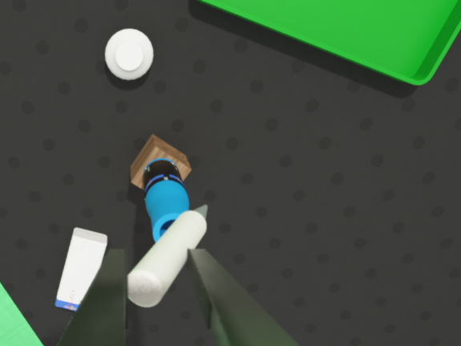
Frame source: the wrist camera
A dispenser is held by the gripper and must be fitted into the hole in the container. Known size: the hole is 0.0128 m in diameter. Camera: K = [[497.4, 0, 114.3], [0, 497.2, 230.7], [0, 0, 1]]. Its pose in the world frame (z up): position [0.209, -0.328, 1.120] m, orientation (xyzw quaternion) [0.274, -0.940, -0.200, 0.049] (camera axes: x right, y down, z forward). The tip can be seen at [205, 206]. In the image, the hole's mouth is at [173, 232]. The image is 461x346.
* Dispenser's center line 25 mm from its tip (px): [188, 229]
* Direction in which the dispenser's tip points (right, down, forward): [0.38, -0.34, 0.86]
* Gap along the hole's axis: 31.3 mm
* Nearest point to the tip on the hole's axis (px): [181, 264]
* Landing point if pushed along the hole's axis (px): [194, 180]
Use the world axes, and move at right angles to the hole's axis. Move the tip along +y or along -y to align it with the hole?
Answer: +y
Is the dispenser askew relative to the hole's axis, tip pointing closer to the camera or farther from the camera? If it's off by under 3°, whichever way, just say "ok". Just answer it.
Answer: Farther
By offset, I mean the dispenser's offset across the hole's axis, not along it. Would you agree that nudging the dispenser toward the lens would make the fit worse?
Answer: Yes
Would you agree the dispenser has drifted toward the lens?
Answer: Yes
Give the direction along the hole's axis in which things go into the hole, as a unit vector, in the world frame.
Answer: [0.00, 0.00, -1.00]
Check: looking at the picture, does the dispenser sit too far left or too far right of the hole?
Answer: Too far right
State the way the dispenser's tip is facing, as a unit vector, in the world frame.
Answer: [-0.33, -0.16, -0.93]
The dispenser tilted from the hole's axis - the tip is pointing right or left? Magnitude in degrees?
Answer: 19° right
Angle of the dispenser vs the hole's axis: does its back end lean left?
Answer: Yes
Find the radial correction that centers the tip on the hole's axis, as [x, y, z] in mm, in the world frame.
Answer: [-6.5, 24.7, 0.0]
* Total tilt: 21°
